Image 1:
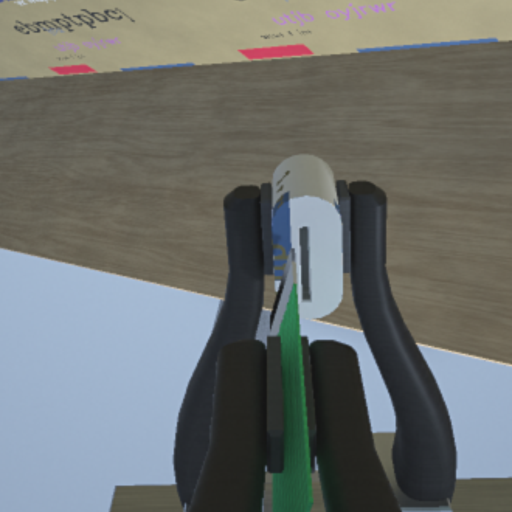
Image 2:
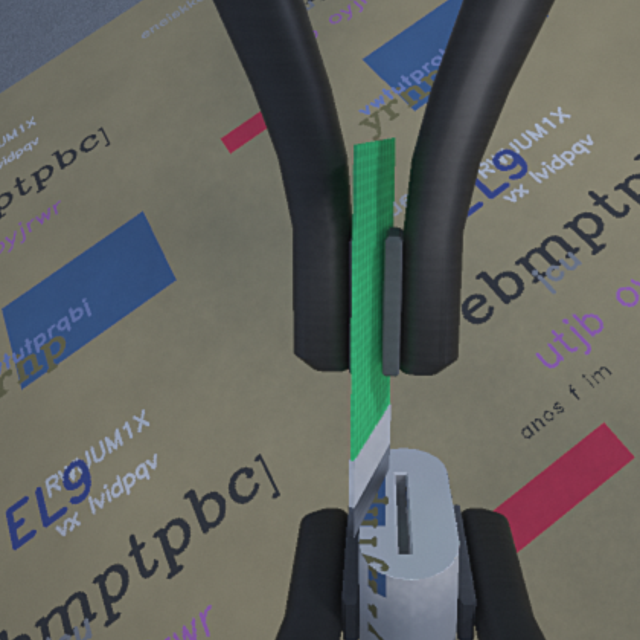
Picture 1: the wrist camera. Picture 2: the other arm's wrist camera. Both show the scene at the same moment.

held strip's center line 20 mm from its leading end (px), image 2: [372, 356]
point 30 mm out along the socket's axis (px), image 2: [404, 297]
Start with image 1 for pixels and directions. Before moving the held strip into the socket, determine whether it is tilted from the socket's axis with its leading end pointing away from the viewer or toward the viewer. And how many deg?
2° away
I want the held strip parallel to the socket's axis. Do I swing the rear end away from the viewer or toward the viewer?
away
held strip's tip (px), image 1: [282, 283]
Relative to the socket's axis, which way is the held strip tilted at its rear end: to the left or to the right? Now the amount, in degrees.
1° right
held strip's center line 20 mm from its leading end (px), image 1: [285, 367]
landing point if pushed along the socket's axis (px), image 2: [370, 518]
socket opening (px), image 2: [402, 509]
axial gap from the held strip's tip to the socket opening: 0.0027 m
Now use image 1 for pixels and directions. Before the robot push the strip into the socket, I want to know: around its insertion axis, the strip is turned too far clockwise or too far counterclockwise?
Too far clockwise
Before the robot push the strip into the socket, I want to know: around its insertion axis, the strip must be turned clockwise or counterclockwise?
Counterclockwise
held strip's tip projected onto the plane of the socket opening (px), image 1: [281, 273]
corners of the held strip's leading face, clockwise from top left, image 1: [290, 247], [294, 248], [273, 318], [269, 317]
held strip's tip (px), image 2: [370, 500]
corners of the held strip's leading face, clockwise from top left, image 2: [384, 468], [389, 469], [353, 538], [348, 536]
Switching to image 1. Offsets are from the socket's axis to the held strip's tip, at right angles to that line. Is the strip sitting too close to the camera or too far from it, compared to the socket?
Too far
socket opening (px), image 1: [304, 265]
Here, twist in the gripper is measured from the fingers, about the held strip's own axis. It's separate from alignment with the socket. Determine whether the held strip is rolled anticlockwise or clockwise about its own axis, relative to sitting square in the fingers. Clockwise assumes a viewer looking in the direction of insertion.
clockwise
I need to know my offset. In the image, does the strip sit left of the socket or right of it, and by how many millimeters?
Left of it, 4.3 mm
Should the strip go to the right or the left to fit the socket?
It should go to the right.
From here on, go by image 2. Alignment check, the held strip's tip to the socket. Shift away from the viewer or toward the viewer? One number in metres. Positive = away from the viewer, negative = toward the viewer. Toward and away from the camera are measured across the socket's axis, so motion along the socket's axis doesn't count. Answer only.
0.0018
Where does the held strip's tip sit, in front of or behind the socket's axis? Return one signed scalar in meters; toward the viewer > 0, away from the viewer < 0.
0.0018
